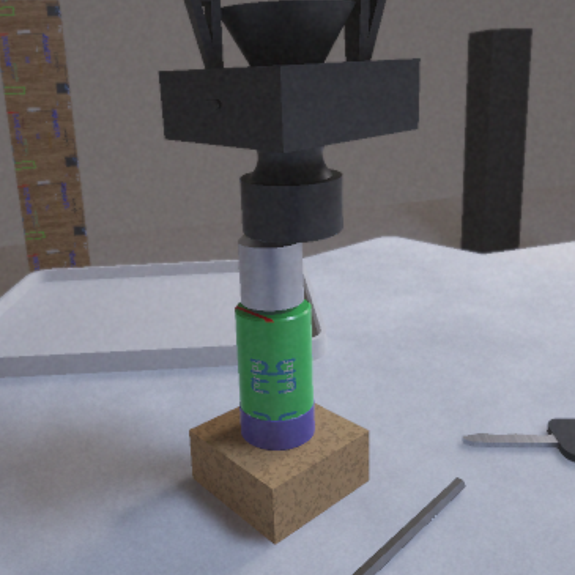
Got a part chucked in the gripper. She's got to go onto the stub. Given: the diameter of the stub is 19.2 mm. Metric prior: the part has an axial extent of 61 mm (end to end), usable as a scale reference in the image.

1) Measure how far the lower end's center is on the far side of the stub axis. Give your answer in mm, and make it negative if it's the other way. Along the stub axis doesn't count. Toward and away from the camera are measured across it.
-2.3

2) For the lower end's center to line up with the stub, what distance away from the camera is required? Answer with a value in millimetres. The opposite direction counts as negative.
2.3

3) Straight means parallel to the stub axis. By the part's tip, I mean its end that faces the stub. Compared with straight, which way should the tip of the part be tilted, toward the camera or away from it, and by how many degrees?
Toward the camera, 2°
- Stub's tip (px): (269, 233)
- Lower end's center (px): (292, 229)
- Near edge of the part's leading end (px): (294, 243)
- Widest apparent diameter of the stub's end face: 51 px
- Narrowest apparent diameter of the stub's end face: 12 px
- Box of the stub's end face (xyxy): [244, 227, 295, 239]
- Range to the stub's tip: 17.6 cm
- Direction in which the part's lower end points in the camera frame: [0.05, 0.96, 0.28]
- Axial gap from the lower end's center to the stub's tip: 1.5 mm
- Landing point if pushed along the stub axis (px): (292, 234)
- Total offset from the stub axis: 7.2 mm
